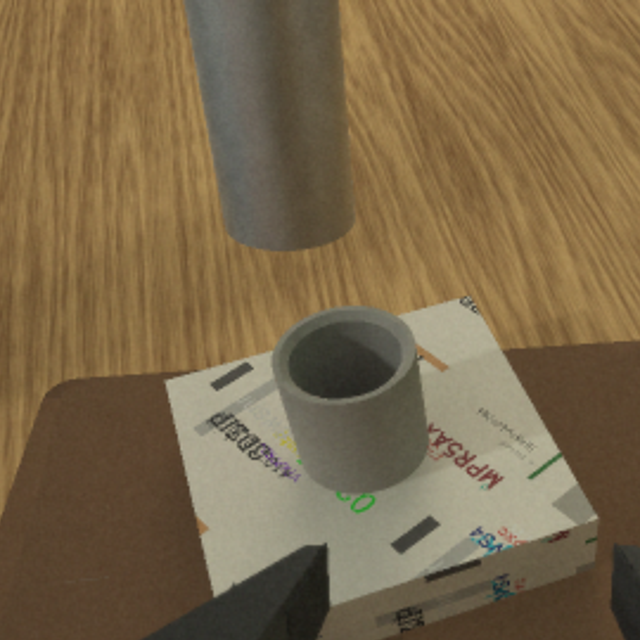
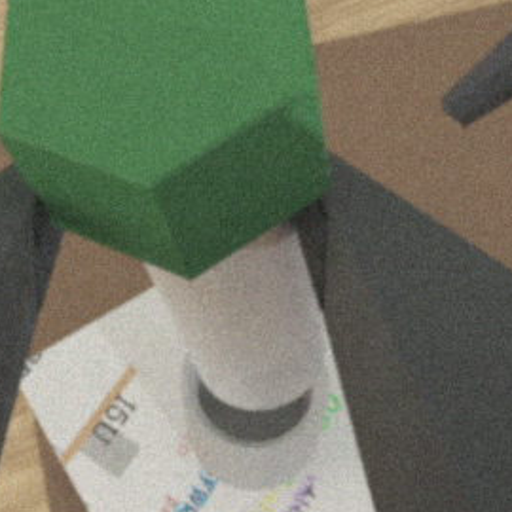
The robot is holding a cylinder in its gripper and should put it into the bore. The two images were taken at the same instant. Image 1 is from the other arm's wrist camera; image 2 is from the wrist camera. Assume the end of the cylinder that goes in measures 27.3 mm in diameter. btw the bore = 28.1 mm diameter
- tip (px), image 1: (290, 220)
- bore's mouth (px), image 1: (343, 352)
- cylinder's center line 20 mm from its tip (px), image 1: (277, 122)
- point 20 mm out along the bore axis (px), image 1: (328, 284)
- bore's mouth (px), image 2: (254, 380)
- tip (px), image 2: (259, 345)
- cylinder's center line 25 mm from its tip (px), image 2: (240, 292)
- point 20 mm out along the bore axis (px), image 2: (256, 350)
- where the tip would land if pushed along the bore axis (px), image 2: (256, 402)
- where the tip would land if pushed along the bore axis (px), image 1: (323, 351)
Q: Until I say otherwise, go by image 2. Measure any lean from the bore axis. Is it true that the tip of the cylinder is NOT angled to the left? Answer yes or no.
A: yes
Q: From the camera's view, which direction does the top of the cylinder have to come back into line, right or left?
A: Right
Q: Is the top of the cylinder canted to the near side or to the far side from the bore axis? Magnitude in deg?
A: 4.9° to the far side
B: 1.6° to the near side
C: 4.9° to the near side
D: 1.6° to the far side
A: D
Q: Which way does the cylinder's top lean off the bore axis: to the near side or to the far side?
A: far side
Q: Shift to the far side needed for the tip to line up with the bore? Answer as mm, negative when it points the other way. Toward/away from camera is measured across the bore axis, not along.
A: 5.2
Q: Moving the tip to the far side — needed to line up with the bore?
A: yes
